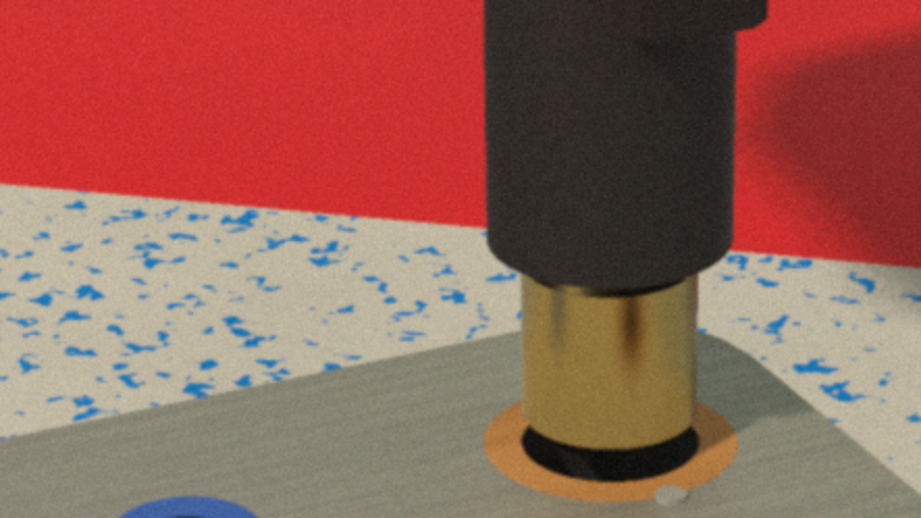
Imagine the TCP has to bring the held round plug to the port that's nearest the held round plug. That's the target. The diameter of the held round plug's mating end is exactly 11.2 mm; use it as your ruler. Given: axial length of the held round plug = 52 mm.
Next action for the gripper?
It's lined up and straight, so slide it straight in.

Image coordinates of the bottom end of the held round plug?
(608, 431)

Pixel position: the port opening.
(609, 441)

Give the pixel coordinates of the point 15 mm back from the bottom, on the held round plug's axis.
(609, 222)

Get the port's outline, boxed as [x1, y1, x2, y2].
[521, 402, 699, 483]

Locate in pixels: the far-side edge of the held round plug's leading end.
(608, 404)

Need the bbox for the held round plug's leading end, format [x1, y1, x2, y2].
[548, 404, 669, 459]

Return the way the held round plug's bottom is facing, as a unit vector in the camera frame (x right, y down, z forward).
[0.09, 0.90, 0.42]

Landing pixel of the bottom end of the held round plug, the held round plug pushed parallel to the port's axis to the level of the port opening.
(608, 442)

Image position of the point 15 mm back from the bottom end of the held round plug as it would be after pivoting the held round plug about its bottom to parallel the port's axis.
(608, 222)
